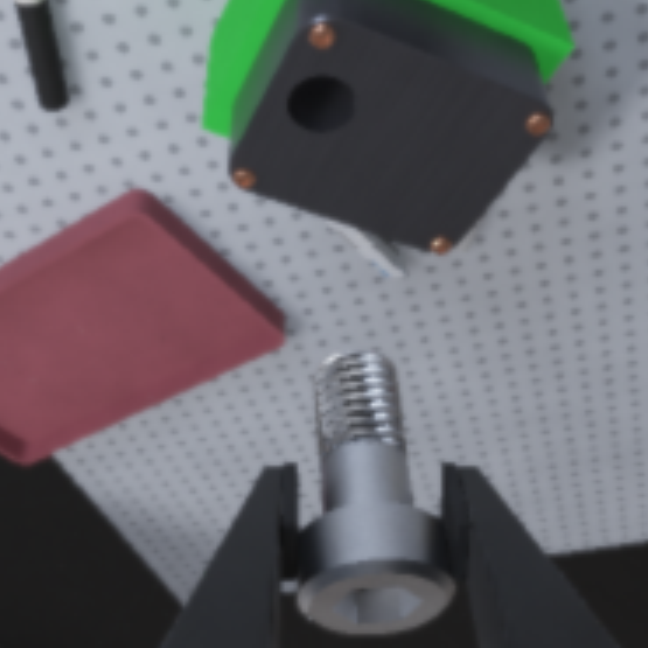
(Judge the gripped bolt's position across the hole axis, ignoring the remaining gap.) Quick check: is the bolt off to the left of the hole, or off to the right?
It's off to the right.

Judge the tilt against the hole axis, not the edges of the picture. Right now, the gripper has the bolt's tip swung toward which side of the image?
Left

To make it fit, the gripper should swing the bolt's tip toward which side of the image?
Right

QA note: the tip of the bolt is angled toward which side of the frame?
Left

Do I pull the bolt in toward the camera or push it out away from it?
Push it out away from the camera, 3 mm.

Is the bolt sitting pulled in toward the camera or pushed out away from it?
Pulled in toward the camera, 3 mm.

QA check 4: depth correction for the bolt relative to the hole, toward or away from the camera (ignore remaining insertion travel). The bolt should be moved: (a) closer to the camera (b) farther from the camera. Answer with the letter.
b
